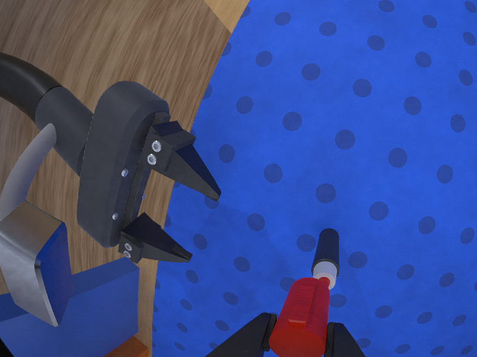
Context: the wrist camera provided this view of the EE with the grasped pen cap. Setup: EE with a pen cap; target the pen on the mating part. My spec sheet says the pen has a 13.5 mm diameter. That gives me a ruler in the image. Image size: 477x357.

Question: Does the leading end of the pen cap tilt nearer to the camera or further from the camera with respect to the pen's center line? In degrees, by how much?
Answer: 0°

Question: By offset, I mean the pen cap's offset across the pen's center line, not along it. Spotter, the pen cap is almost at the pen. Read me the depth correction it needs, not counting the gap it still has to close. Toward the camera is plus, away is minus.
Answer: -5.6 mm

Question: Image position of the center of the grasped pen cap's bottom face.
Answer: (309, 293)

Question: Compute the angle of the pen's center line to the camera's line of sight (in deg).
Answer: 32°

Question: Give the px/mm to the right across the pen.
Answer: 2.0

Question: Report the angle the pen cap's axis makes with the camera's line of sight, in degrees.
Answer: 33°

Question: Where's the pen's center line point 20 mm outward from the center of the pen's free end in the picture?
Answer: (319, 313)

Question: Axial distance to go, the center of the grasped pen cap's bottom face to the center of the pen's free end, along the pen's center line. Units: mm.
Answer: 13.2 mm

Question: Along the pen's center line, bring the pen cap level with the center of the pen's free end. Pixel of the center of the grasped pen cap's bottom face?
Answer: (312, 279)

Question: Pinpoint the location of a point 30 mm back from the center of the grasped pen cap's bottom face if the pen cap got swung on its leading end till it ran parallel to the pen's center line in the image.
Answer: (299, 336)

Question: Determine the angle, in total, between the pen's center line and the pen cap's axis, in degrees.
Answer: 0°
